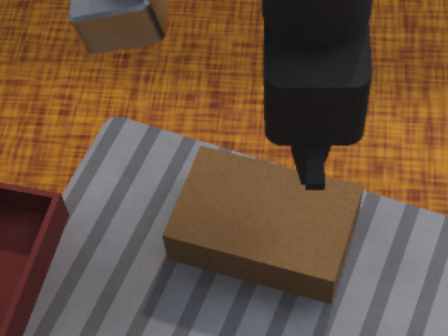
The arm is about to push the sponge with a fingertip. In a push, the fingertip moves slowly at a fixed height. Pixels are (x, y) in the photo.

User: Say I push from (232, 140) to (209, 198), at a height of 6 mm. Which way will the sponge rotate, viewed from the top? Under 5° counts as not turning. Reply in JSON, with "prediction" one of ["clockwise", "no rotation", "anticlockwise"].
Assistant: {"prediction": "anticlockwise"}
